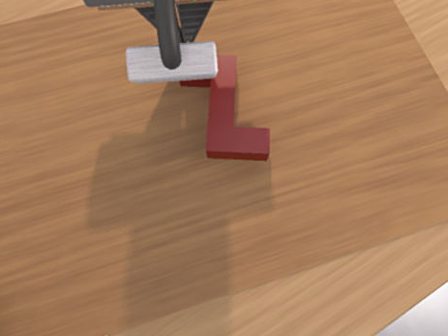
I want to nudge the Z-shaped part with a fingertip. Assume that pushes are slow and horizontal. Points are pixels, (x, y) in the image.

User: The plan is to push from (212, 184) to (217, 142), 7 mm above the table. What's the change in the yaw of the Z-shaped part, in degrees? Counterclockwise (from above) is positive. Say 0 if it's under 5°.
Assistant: 0
